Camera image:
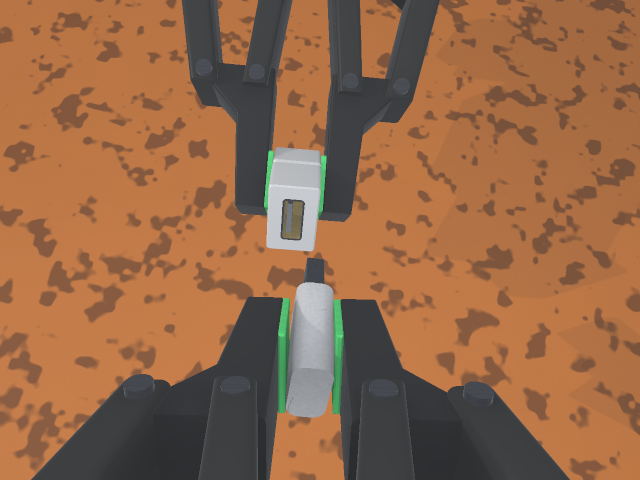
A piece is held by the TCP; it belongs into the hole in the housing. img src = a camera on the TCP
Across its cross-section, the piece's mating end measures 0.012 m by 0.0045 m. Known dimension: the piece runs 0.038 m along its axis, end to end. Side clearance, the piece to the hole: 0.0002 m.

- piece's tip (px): (312, 275)
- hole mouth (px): (292, 220)
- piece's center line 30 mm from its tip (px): (310, 364)
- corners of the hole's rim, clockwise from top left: (284, 200), (302, 202), (299, 239), (282, 237)
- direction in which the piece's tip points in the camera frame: [0.01, -0.59, 0.80]
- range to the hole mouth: 14.0 cm
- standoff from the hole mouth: 13 mm
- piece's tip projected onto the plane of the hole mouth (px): (313, 246)

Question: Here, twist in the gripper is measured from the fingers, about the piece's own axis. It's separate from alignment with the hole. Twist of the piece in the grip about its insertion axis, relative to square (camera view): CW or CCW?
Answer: CW

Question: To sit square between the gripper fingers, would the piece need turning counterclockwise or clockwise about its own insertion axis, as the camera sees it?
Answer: Counterclockwise

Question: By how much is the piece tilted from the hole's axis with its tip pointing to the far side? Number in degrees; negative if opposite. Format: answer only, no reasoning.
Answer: 0

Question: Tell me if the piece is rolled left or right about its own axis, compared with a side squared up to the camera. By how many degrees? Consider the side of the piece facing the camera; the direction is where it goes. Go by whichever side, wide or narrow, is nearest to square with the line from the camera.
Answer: right, 7°

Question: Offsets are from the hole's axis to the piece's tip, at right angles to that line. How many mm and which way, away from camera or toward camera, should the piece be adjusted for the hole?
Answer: 9 mm toward the camera.

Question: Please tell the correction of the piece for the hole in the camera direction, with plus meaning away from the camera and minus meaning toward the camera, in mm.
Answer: -9 mm

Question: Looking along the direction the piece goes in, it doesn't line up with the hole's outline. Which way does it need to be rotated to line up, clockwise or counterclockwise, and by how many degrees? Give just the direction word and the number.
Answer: counterclockwise 3
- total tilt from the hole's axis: 0°
